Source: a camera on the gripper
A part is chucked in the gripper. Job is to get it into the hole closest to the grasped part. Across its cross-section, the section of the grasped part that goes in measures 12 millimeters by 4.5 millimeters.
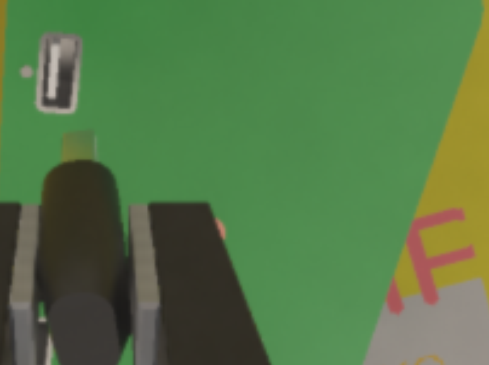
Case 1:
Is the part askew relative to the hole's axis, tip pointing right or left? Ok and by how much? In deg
0 degrees
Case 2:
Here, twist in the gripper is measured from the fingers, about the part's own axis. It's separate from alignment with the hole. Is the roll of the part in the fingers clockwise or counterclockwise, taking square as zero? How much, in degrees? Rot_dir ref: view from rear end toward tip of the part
8 degrees counterclockwise
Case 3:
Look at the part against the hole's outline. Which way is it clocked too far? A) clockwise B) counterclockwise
B
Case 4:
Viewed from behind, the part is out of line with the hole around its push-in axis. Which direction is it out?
Counterclockwise
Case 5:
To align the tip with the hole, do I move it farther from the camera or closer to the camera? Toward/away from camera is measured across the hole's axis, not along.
Closer
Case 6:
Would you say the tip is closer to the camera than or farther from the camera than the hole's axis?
Farther
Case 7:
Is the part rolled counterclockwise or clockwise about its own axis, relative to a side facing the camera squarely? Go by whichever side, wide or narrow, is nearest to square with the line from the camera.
Counterclockwise
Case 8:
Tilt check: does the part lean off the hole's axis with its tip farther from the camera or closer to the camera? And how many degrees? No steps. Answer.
1 degree closer
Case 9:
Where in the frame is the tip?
(83, 166)
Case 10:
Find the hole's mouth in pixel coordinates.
(58, 73)
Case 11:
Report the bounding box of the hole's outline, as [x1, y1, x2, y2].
[40, 37, 77, 109]
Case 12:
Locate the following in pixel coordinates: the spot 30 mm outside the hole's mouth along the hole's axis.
(52, 162)
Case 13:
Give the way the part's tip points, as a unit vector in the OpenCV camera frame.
[0.00, -0.48, 0.88]
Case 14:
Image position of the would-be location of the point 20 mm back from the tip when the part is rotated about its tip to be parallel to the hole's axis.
(83, 248)
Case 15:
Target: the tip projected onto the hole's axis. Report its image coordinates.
(54, 136)
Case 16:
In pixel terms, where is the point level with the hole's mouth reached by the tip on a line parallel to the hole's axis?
(83, 100)
